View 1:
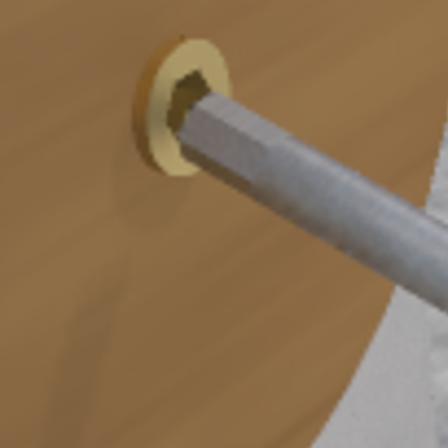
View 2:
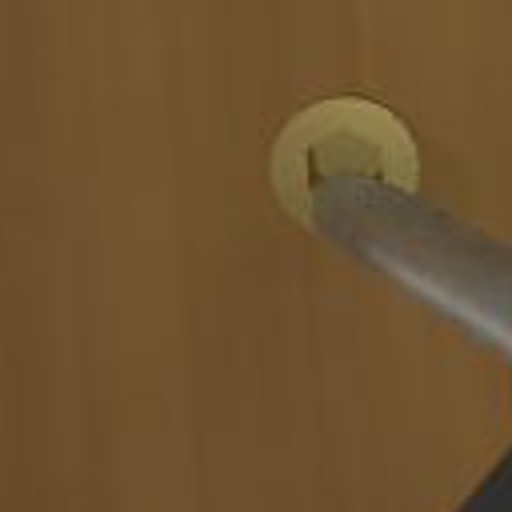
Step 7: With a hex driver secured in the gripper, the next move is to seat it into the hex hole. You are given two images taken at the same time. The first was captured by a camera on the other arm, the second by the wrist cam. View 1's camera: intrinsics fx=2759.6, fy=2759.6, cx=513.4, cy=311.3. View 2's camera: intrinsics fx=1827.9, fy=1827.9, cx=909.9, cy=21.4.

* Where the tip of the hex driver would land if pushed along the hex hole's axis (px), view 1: [172, 117]
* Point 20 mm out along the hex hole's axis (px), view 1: [352, 140]
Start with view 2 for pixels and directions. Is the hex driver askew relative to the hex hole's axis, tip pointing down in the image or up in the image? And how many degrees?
1.1° down
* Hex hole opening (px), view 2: [345, 168]
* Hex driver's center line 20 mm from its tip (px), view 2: [412, 243]
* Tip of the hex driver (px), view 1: [195, 122]
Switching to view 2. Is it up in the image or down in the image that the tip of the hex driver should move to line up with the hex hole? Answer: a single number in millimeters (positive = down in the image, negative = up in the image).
-3.0
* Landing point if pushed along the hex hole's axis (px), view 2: [346, 197]
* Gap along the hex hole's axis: 2.9 mm
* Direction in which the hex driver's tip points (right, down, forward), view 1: [-0.83, -0.49, 0.27]
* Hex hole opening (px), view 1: [189, 108]
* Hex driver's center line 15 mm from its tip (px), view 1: [315, 192]
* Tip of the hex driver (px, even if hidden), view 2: [344, 204]
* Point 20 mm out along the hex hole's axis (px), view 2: [331, 215]
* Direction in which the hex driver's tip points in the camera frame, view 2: [-0.56, -0.10, 0.82]
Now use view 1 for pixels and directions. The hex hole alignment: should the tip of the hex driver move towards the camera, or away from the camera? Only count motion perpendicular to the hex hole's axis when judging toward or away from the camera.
Away
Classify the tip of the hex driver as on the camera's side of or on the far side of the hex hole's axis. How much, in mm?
2.7 mm to the camera's side
